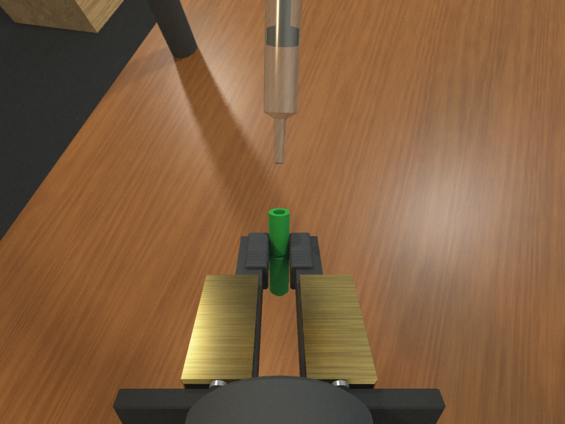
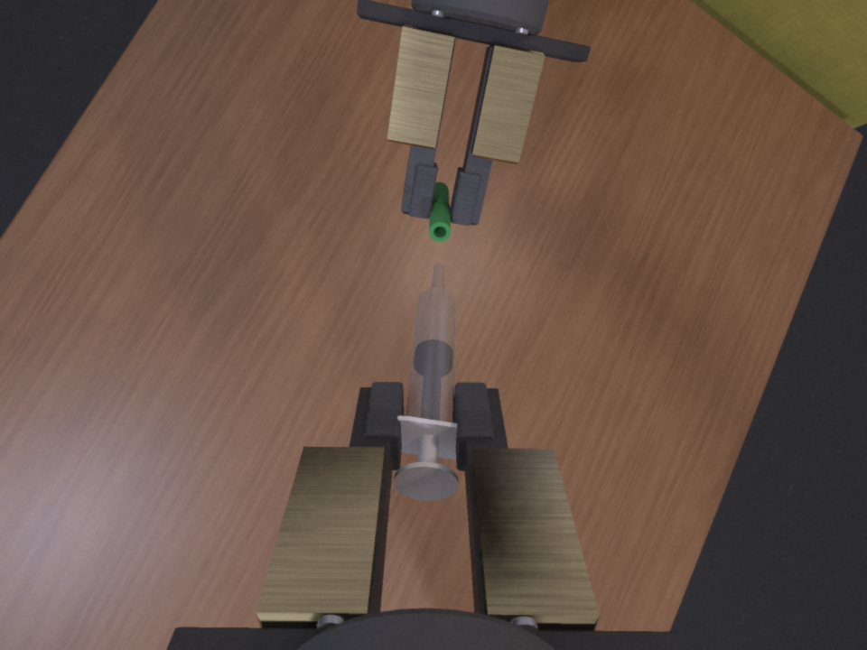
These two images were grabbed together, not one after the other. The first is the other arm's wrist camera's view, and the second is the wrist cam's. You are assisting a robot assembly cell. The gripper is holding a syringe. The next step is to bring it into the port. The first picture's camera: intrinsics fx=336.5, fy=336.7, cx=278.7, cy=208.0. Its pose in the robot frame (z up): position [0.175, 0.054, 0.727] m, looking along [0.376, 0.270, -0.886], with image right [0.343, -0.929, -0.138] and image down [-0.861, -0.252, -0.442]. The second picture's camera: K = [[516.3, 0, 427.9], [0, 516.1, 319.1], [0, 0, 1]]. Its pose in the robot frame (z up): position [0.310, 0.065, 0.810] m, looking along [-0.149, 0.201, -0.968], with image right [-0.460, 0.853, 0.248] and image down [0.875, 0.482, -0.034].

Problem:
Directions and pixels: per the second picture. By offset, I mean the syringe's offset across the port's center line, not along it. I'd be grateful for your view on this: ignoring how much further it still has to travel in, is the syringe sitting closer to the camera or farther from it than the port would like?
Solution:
farther
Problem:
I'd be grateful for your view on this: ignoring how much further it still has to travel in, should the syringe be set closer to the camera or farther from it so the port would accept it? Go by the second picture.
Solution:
closer
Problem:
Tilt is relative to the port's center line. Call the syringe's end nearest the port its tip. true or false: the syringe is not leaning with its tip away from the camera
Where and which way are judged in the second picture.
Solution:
true
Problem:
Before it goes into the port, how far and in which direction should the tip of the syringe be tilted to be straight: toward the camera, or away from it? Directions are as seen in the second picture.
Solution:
4° away from the camera
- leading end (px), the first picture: (278, 163)
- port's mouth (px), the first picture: (279, 212)
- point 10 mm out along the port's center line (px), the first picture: (279, 192)
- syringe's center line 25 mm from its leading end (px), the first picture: (280, 108)
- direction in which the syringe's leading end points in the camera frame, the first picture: [-0.03, 0.96, 0.29]
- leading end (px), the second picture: (438, 267)
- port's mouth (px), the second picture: (440, 232)
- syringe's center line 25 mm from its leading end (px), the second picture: (436, 304)
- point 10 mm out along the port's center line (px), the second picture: (440, 242)
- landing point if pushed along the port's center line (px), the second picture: (438, 240)
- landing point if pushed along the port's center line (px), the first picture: (278, 208)
